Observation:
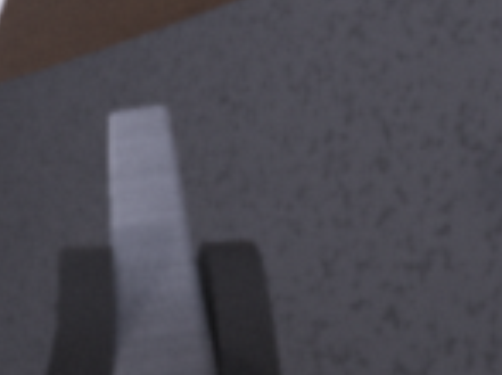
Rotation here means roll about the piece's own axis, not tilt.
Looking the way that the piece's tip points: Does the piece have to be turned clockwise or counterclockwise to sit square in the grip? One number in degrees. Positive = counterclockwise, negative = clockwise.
-9

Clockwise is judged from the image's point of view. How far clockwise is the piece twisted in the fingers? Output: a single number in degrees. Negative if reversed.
-9

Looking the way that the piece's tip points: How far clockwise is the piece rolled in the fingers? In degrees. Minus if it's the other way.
-9

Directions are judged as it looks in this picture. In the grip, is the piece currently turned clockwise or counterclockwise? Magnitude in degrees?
counterclockwise, 9°

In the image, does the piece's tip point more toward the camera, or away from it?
away
